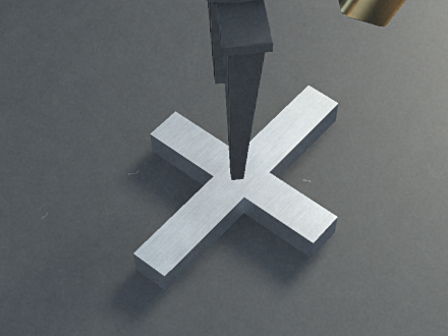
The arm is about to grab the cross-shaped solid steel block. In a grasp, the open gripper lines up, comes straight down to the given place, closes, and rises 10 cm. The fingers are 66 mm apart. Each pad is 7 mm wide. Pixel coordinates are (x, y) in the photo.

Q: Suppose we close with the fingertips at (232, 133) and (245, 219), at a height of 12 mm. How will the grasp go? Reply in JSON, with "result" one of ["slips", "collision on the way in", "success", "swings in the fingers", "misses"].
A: {"result": "success"}
